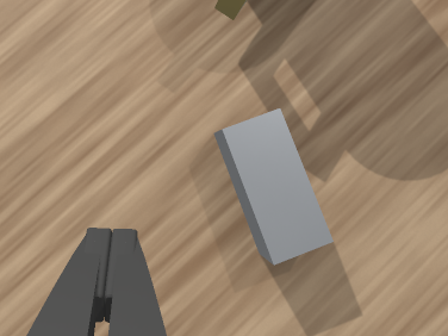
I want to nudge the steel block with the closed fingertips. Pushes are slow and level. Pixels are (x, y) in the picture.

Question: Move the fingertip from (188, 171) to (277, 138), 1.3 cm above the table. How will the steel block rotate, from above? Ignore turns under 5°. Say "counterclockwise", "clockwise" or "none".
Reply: clockwise
